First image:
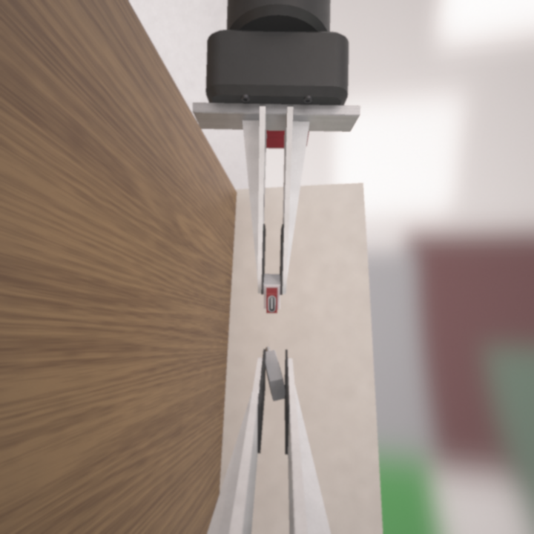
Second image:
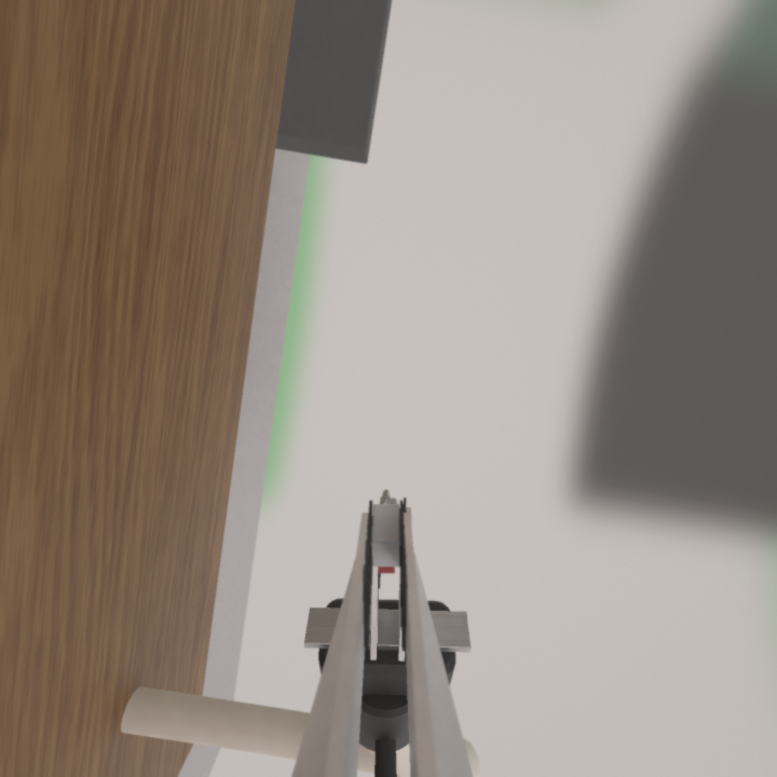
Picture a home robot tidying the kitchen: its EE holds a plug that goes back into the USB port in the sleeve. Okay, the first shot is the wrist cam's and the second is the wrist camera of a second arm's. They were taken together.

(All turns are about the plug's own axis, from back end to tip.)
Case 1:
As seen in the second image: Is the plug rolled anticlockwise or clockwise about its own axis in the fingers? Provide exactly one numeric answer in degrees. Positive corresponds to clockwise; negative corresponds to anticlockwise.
9
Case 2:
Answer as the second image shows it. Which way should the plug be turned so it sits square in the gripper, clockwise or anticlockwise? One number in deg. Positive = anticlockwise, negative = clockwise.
9
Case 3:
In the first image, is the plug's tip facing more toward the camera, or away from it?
away
